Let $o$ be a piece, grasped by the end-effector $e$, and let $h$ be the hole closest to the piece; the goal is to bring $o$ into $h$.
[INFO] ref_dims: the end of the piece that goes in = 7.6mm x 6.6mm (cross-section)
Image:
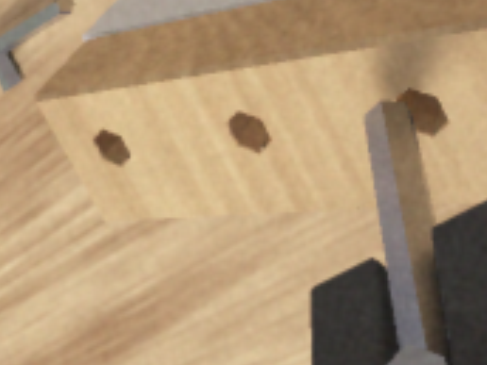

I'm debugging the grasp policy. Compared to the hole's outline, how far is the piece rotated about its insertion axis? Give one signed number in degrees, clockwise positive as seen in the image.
9°
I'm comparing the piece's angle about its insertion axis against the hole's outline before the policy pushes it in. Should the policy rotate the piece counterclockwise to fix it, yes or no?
Yes.
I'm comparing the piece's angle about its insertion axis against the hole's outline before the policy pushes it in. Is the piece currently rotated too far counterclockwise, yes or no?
No.
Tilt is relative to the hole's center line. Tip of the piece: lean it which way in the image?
Right
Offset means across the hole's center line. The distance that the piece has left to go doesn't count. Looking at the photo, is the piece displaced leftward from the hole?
Yes
